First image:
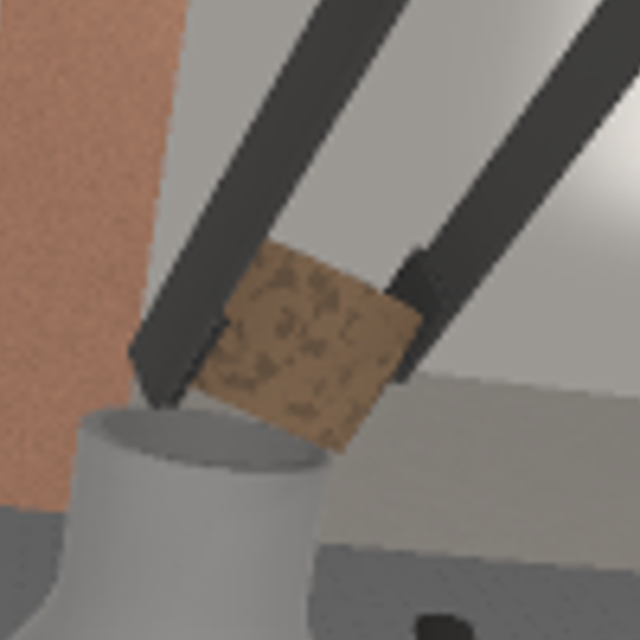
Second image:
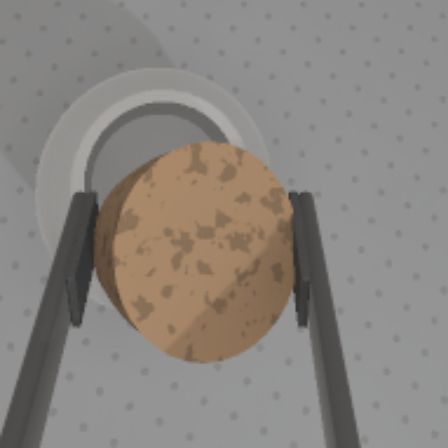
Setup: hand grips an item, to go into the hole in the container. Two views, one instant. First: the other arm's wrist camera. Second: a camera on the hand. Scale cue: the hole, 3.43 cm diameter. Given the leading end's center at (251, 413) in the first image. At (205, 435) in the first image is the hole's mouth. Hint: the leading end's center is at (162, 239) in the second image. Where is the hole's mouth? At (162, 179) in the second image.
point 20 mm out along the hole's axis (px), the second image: (165, 176)
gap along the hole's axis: 6.8 mm
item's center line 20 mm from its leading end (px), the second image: (203, 245)
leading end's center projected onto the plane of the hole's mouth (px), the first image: (245, 456)
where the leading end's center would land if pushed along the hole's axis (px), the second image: (161, 237)
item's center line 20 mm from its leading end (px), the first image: (306, 294)

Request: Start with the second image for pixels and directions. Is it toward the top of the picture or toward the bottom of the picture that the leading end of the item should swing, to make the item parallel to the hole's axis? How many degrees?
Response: 0.0°
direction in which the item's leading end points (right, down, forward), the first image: [-0.41, 0.91, -0.09]

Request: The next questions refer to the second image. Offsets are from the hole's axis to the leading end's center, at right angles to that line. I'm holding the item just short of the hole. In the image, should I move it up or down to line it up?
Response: up

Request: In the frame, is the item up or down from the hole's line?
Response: It's down from the line in the frame.

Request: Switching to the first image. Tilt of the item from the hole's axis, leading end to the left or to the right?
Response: left

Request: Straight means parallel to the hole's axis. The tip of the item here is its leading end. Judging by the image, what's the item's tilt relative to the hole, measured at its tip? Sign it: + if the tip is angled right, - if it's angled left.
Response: -16.1°

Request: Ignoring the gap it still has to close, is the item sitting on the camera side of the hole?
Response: Yes
